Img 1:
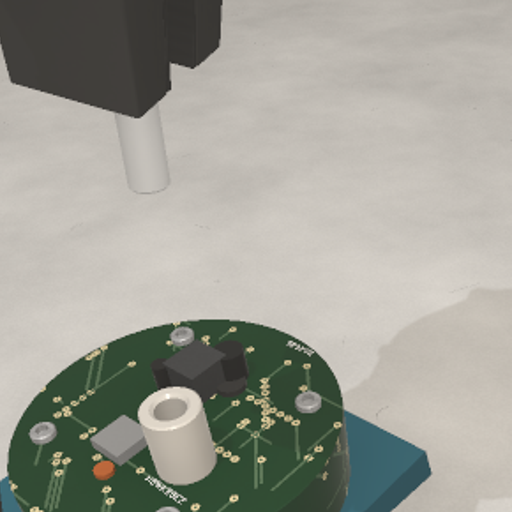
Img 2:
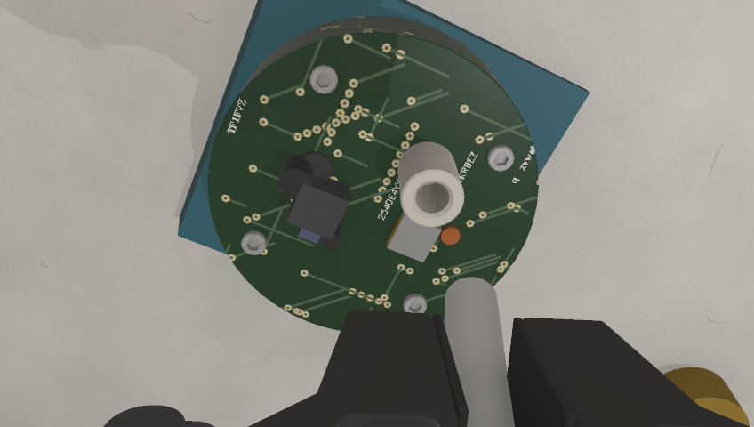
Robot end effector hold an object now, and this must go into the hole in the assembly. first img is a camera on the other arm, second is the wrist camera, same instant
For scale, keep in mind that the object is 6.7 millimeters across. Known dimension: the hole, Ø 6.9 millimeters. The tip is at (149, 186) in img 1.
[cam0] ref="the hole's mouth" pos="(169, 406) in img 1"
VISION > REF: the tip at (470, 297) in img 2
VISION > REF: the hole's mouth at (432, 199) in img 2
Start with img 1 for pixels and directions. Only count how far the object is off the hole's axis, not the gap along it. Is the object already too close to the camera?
Yes
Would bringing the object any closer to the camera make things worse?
Yes
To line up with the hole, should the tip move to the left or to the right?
Left
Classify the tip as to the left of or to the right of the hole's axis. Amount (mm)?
Right, 7.4 mm
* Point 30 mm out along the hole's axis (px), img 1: (130, 282)
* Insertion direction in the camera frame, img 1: [0.09, 0.72, 0.69]
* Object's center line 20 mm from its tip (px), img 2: (477, 401)
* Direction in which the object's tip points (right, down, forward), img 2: [0.10, -0.42, 0.90]
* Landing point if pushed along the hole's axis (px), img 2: (436, 157)
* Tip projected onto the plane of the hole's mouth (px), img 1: (210, 413)
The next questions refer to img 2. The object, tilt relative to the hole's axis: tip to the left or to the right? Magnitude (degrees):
Right, 5°
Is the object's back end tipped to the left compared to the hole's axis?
Yes
